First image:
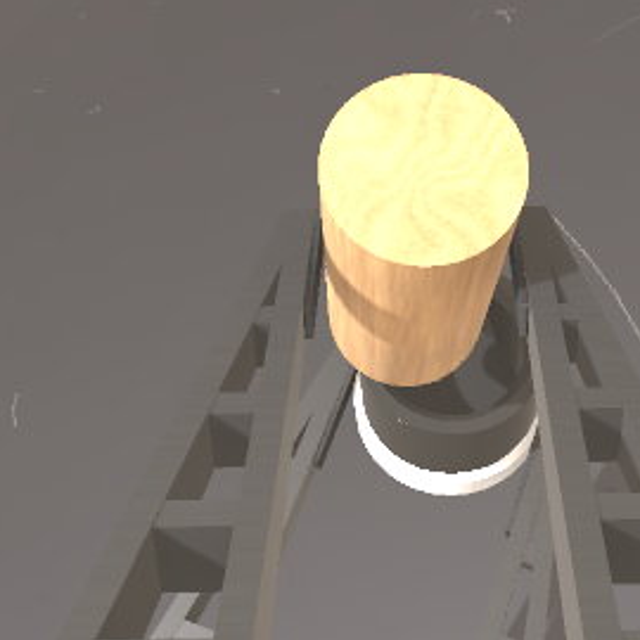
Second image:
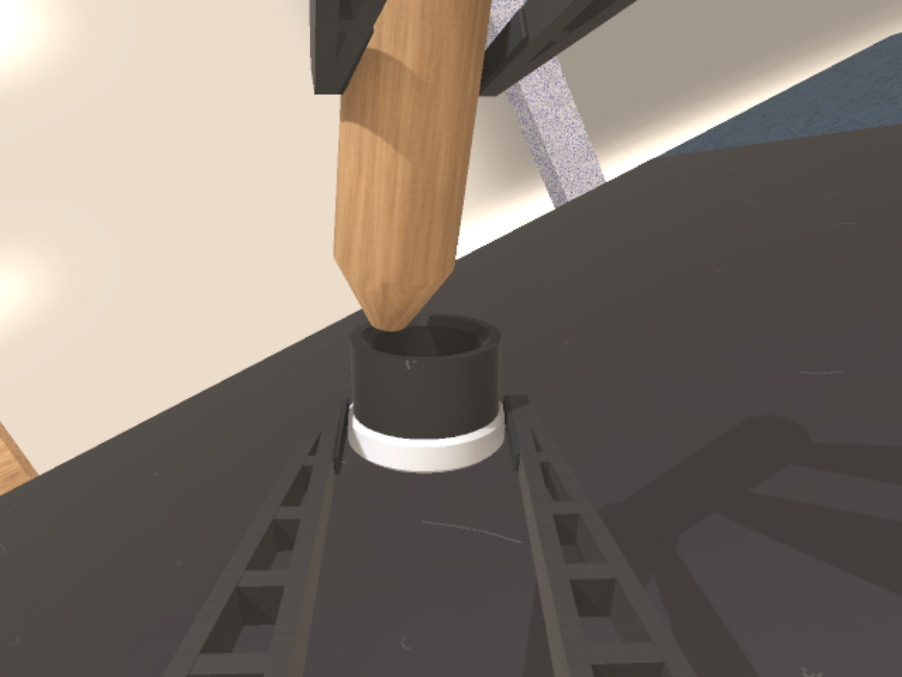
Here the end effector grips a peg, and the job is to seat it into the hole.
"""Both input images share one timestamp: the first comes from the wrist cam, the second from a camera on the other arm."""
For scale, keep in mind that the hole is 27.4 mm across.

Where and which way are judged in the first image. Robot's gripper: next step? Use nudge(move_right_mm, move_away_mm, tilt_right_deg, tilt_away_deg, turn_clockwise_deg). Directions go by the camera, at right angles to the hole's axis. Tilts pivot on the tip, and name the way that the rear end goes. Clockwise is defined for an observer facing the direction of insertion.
nudge(9.4, 0.6, -3, 12, 0)
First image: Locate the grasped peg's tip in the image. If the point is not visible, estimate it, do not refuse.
[402, 334]
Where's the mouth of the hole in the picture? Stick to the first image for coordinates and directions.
[452, 343]
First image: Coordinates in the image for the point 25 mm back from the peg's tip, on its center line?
[408, 293]
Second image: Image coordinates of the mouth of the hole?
[425, 334]
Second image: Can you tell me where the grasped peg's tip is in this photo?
[388, 322]
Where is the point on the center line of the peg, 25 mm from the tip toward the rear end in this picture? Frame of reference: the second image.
[398, 220]
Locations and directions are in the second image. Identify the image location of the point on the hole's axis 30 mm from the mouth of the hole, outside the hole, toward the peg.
[424, 209]
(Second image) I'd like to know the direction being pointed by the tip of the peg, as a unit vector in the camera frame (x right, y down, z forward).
[-0.13, 0.87, 0.47]
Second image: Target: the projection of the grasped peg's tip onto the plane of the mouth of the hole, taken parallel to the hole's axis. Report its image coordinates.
[389, 339]
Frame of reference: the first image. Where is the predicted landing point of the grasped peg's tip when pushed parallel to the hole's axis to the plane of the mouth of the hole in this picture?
[403, 345]
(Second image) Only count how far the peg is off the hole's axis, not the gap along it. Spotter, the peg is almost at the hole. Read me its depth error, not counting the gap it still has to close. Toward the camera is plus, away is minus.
+3.5 mm
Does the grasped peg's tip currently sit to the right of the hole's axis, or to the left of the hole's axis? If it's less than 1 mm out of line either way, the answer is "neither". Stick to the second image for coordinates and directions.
left
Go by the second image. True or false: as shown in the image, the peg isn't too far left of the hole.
False
